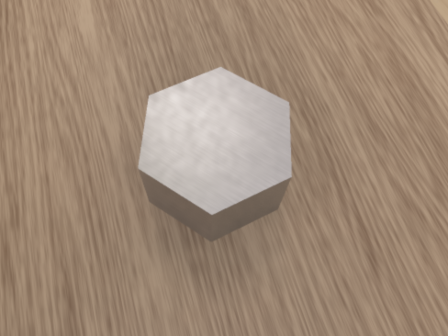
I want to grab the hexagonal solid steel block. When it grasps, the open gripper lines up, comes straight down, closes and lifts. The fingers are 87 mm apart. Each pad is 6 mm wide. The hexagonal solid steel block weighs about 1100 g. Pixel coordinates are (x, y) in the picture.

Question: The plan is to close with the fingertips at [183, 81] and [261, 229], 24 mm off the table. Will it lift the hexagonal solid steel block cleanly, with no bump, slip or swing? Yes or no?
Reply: Yes
